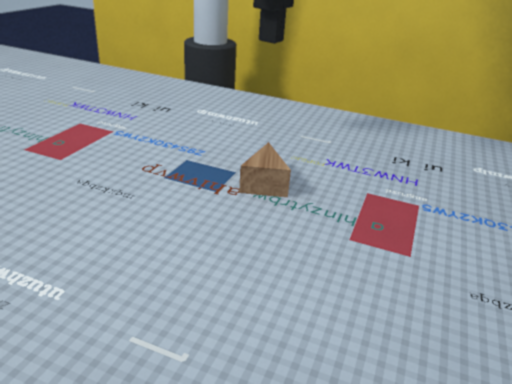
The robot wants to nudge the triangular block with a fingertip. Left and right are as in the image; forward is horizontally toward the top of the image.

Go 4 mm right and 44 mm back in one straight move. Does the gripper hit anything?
No
